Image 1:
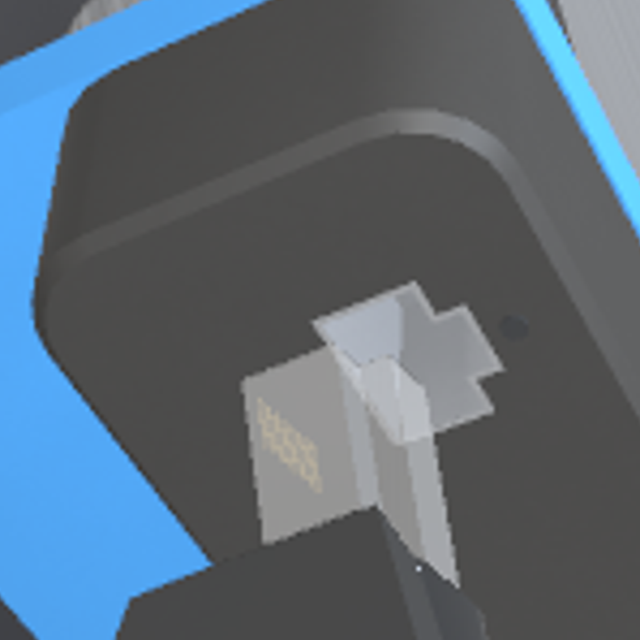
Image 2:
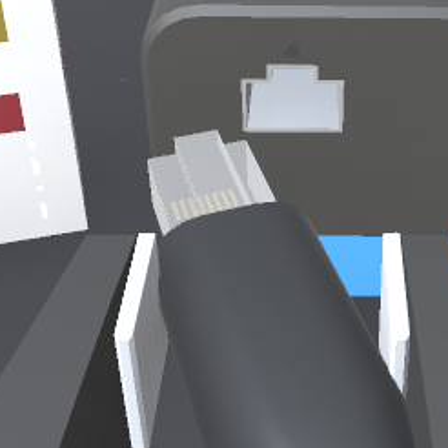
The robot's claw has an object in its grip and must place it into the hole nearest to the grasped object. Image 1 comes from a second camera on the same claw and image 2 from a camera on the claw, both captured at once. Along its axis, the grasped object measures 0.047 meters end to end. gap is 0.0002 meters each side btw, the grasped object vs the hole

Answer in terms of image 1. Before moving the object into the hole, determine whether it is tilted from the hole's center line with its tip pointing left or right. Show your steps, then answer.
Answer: Tip at (330, 398)
10 mm back along its center line: (351, 536)
If it were straight, that would be at (325, 508)
The difference has a component of 27.2 px right
At about 16.25 px/mm, that's 27.2 / 16.25 = 1.7 mm
Its rear end leans asin(1.7 / 10) = 10° that way, so its tip points left
So: left
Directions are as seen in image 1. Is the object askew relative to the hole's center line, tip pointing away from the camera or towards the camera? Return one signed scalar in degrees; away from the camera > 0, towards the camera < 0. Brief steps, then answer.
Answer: If it were straight, the object would be seen about 41° from end-on
It's seen about 59° from end-on
Its rear end leans 59 - 41 = 18° away from the camera, so its tip points towards the camera
So: -18
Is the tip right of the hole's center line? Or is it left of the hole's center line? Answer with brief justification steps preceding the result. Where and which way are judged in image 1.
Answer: Tip at (330, 398), hole at (405, 366)
Gap along the axis ≈ 14.4 mm
Pushed straight in, it lands at (338, 257)
Its miss has a component of 70.7 px left
Scale that way ≈ 14.39 px/mm
Offset = 70.7 / 14.39 = 4.9 mm
So: left
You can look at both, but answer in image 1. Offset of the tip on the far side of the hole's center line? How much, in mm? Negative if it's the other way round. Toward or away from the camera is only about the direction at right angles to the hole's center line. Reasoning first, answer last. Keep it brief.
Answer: Image 1: tip at (330, 398), hole at (405, 366)
Image 2: tip at (198, 171), hole at (292, 106)
Let g be the gap along the axis, d the offset away from image 1's camera, and s the offset to the right in image 1
s ≈ -4.9 mm
In image 1 it looks 2.1 mm out along the axis: 0.65 g + 0.76 d + 0.02 s = 2.1
In image 2 it looks -10.7 mm across the axis (right is positive): 0.9 d + 0.44 s = -10.7
Solving: g = 14.5 mm, d = -9.5 mm
So: -9.5
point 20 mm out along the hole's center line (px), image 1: (400, 569)
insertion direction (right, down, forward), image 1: [0.04, -0.74, 0.67]
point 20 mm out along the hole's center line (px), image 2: (288, 203)
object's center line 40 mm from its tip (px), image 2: (307, 433)
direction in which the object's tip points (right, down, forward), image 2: [-0.33, -0.52, 0.78]
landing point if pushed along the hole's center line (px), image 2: (210, 104)
